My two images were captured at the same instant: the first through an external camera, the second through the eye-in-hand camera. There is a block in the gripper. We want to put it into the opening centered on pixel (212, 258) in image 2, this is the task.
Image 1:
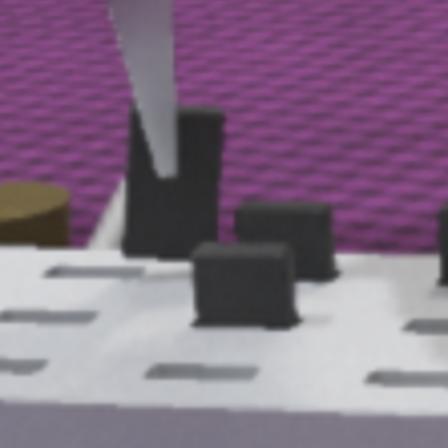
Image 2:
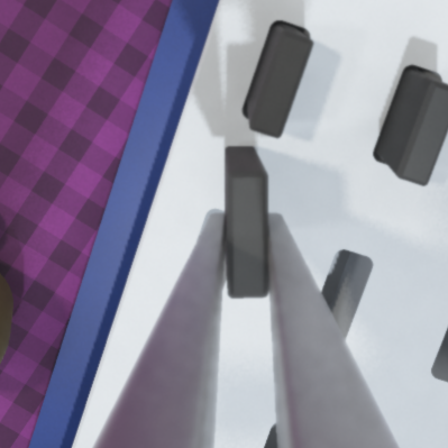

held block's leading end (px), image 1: x=168, y=258
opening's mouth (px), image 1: x=93, y=272
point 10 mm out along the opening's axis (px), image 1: x=89, y=226
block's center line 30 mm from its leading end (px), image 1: x=176, y=117
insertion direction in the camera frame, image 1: [0.08, 0.98, 0.20]
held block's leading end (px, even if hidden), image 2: x=239, y=192
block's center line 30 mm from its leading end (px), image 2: x=247, y=231
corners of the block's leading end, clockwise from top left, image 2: x=228, y=150, x=250, y=149, x=251, y=235, x=229, y=236
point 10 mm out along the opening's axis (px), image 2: x=210, y=281
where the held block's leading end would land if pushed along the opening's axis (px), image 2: x=239, y=187
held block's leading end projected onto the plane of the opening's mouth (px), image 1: x=169, y=274
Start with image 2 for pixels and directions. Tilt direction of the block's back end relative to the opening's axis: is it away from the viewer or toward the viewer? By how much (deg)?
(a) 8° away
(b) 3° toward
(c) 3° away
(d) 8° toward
d
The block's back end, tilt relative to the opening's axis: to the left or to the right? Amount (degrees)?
right, 1°
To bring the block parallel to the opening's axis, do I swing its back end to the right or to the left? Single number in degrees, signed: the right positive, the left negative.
-1
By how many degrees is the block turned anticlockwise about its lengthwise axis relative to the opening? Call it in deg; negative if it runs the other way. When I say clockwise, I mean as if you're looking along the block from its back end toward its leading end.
19
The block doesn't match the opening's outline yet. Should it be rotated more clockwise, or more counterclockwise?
It should be rotated more clockwise.
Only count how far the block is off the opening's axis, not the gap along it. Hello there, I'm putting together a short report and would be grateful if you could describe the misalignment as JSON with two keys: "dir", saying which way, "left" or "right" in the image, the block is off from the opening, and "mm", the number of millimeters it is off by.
{"dir": "right", "mm": 5}
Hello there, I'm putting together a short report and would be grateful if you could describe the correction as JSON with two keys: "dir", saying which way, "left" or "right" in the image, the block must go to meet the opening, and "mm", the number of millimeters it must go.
{"dir": "left", "mm": 5}
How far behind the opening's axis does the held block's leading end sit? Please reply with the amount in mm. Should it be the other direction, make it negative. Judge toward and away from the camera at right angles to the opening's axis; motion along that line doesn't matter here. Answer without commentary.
-16
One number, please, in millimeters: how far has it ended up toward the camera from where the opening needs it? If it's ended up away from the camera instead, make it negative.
+16 mm
